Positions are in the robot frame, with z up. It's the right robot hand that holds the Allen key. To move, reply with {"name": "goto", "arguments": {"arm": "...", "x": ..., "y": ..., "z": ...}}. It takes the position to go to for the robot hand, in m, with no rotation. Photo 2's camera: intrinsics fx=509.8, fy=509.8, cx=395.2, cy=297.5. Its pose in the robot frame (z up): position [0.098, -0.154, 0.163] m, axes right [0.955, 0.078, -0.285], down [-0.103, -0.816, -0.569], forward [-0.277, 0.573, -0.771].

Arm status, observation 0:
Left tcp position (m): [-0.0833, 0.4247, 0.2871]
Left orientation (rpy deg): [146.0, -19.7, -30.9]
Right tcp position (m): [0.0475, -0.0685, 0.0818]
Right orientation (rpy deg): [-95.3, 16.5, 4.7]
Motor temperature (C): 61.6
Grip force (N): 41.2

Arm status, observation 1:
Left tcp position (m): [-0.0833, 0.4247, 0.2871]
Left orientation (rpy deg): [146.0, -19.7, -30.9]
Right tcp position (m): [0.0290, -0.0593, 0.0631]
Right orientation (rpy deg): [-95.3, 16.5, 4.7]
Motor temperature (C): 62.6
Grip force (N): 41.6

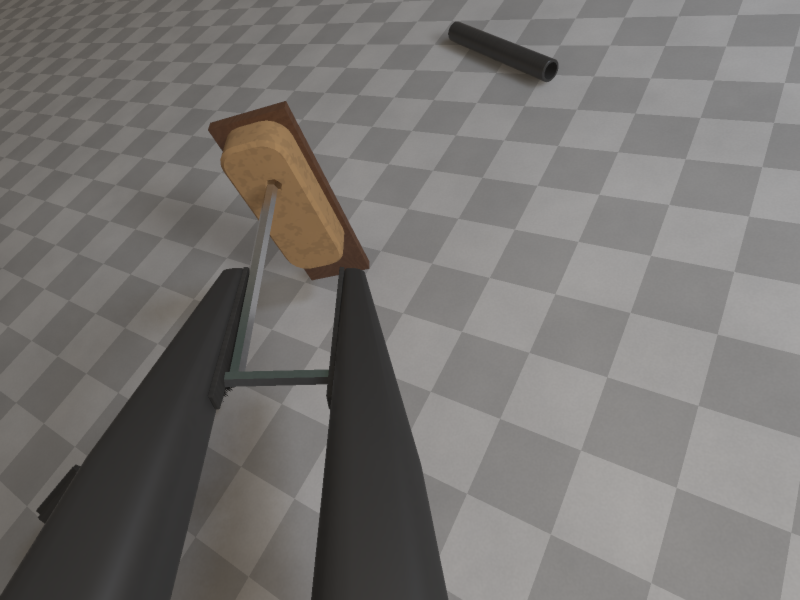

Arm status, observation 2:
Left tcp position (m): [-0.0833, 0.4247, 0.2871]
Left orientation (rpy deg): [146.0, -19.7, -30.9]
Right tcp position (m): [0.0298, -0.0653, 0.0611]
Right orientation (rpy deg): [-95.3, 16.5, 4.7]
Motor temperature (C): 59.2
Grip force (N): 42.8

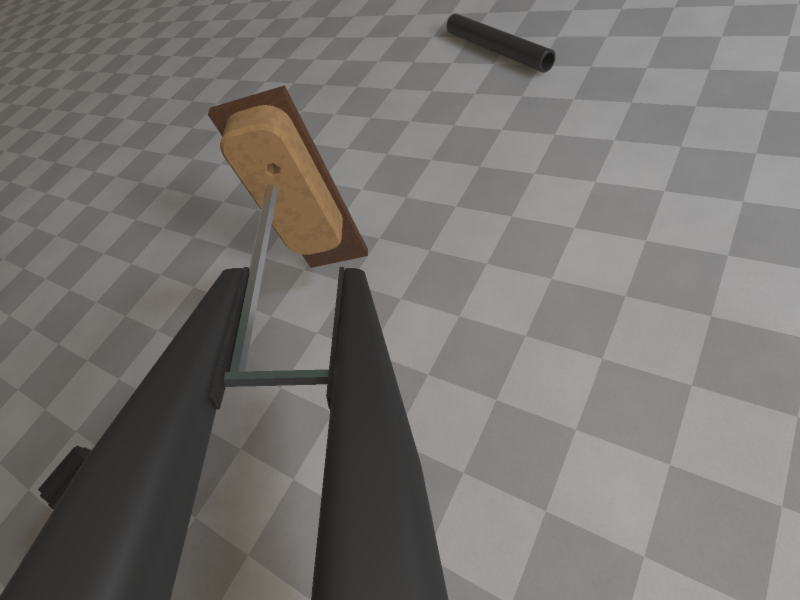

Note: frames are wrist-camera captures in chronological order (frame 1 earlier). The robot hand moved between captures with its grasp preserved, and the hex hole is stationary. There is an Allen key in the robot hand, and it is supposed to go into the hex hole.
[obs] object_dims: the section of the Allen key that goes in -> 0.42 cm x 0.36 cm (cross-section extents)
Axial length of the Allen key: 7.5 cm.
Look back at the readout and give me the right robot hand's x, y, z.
[0.0298, -0.0653, 0.0611]
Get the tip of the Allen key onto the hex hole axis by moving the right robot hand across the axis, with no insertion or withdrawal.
{"name": "goto", "arguments": {"arm": "right", "x": 0.0289, "y": -0.0654, "z": 0.0613}}
